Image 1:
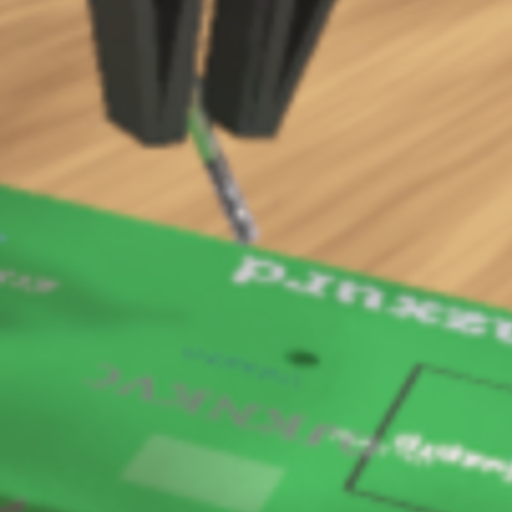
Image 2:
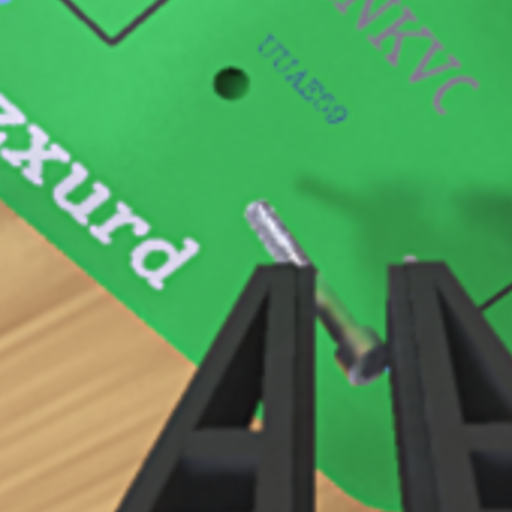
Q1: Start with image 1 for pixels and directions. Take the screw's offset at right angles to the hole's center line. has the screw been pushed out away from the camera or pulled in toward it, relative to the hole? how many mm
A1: pushed out away from the camera, 5.8 mm
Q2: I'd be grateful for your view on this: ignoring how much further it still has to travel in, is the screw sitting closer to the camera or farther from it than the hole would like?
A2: farther
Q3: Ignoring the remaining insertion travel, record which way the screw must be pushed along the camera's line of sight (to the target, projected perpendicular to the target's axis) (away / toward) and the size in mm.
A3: Toward, 5.8 mm
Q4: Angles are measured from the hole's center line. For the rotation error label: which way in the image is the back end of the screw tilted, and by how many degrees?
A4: Left, 28°
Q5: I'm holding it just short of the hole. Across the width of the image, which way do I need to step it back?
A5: To the right.
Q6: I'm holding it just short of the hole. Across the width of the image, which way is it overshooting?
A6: To the left.
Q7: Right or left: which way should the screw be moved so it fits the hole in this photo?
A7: right
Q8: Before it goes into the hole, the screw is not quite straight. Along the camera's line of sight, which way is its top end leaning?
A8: Toward the camera
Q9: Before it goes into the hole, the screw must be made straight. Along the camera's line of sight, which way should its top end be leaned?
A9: Away from the camera
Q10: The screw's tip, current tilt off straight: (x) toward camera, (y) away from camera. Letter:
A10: y
